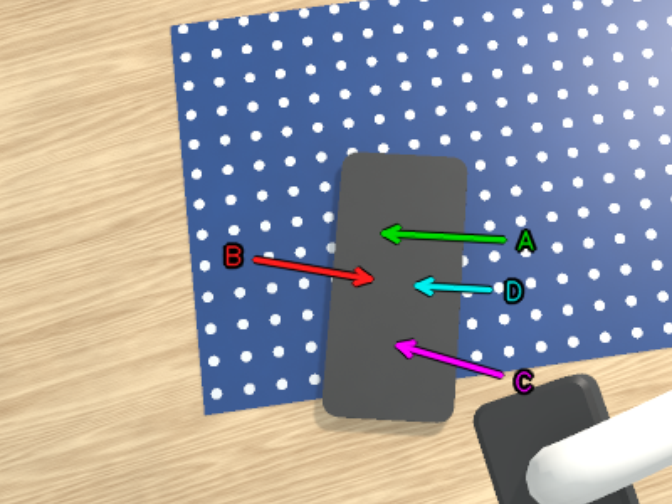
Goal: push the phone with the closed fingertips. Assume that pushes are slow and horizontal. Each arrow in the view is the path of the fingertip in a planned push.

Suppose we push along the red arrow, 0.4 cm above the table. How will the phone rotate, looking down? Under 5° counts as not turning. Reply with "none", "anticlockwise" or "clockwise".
none
